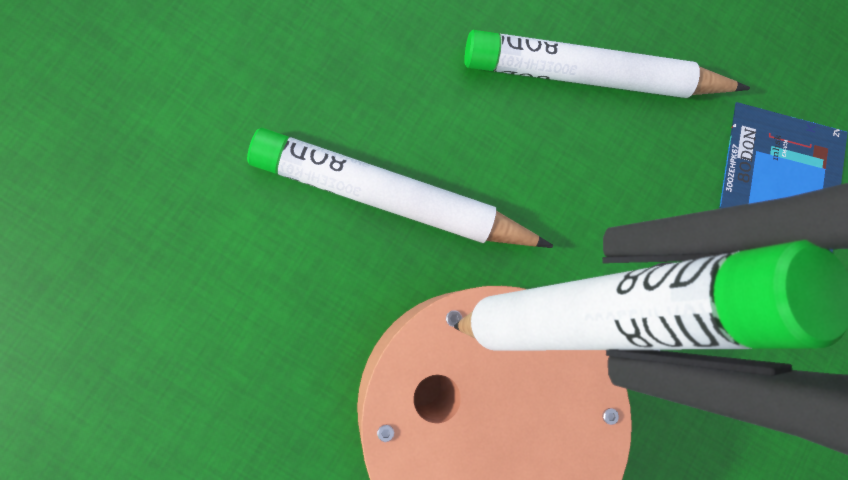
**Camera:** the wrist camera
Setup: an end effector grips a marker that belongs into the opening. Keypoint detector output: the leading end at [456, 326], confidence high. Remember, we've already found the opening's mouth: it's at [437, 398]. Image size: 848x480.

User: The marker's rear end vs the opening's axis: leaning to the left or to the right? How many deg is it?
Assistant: Right, 14°
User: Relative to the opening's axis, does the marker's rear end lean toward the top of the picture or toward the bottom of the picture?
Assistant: Up
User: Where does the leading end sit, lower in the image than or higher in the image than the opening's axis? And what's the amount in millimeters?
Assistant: Higher, 23.3 mm
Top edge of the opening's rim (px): [437, 374]
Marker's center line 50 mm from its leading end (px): [539, 318]
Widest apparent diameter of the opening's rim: 49 px
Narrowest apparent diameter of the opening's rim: 47 px
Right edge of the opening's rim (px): [460, 398]
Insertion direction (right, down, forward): [-0.13, 0.12, 0.98]
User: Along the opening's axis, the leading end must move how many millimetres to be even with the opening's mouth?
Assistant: Can't tell exactly from nearly end-on: about 0 to 22 mm. A look from the side would settle it.
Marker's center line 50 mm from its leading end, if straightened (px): [493, 330]
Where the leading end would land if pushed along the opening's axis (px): [450, 326]
